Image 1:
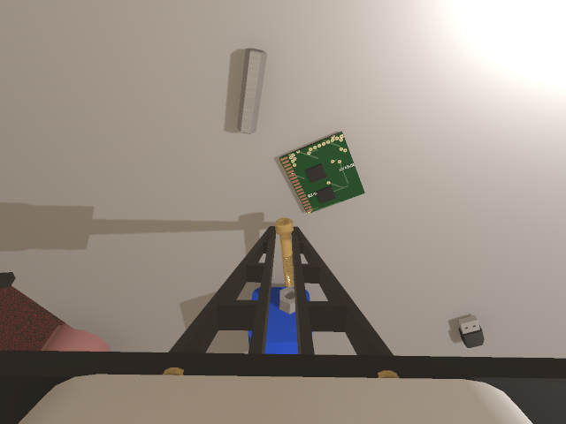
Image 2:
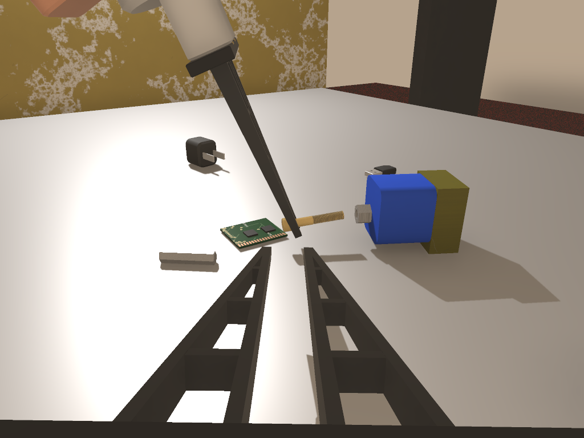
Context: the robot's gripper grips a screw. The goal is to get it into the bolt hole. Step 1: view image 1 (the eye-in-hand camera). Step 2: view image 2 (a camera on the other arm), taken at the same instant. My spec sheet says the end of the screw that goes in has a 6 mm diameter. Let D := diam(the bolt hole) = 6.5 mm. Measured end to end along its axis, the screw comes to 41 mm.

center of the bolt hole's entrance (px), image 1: (289, 294)
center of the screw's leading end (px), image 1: (290, 283)
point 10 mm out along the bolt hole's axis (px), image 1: (290, 283)
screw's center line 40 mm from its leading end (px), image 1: (283, 224)
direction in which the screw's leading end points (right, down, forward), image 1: [0.08, 0.88, 0.47]
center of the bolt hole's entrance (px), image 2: (356, 214)
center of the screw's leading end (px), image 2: (342, 214)
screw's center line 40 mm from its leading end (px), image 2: (284, 224)
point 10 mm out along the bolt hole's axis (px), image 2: (342, 214)
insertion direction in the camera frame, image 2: [1.00, -0.04, 0.08]
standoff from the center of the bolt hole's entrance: 9.4 mm
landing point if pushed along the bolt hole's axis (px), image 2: (356, 214)
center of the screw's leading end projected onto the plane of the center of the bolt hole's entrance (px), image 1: (289, 294)
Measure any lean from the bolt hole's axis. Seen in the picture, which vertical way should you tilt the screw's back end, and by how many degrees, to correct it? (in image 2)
Up, 7.4°
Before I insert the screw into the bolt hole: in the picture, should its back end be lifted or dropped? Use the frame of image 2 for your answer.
Lifted
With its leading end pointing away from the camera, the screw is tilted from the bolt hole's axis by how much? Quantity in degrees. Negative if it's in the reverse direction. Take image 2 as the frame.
3.2
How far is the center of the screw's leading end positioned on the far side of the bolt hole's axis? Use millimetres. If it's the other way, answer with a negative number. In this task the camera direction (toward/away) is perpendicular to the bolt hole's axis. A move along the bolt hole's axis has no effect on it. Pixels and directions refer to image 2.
-0.1
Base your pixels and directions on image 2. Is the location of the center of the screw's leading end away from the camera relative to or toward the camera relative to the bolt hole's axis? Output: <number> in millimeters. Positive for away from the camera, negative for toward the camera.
-0.1
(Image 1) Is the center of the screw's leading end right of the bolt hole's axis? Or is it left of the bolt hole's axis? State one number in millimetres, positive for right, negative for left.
-0.1
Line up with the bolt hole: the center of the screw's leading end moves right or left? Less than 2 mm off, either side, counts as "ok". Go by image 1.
ok
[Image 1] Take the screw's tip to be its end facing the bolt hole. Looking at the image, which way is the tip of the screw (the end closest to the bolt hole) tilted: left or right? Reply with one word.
right
